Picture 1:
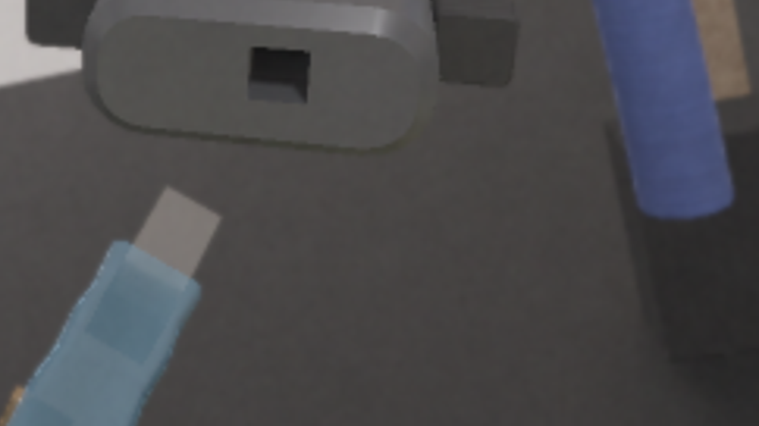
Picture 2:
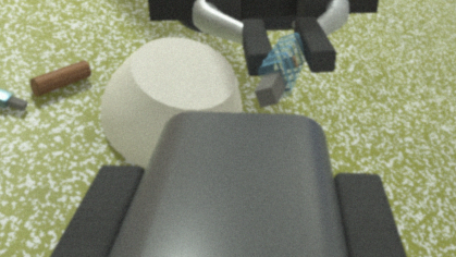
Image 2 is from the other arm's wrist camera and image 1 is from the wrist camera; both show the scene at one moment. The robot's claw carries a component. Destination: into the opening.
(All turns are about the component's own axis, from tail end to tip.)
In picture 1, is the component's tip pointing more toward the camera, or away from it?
away
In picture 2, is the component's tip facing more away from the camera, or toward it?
toward
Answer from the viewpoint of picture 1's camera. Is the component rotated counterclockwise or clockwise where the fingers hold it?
clockwise
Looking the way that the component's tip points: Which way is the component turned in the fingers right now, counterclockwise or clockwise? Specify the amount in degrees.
clockwise, 19.5°
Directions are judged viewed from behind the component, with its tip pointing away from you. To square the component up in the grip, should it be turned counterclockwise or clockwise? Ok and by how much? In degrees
counterclockwise, 19.5°
